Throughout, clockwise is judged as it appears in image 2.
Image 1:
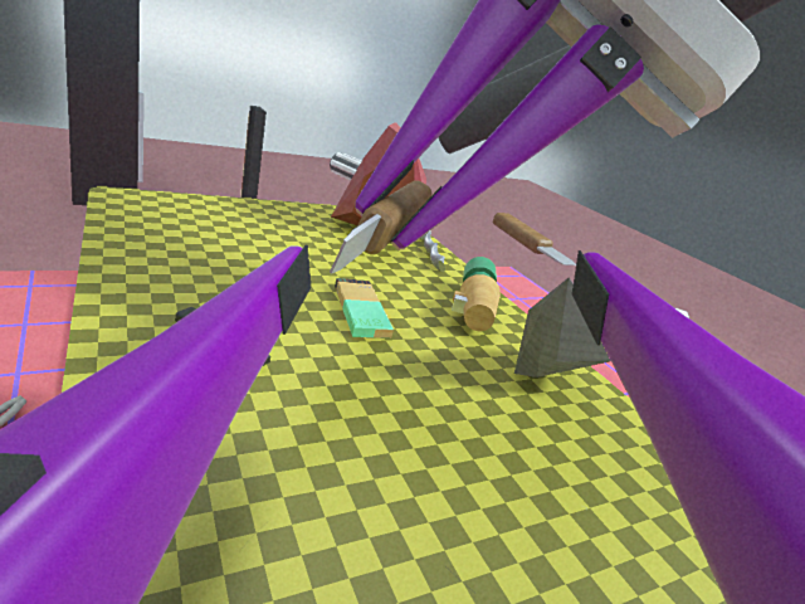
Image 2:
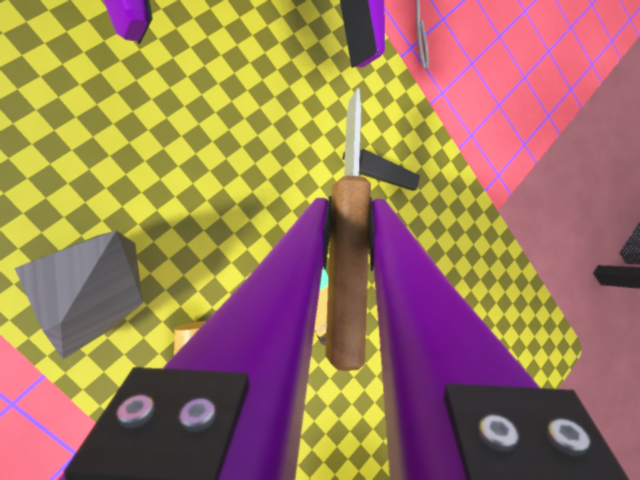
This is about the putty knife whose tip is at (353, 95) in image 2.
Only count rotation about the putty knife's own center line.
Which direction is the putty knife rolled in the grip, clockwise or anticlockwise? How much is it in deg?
clockwise, 13.2°
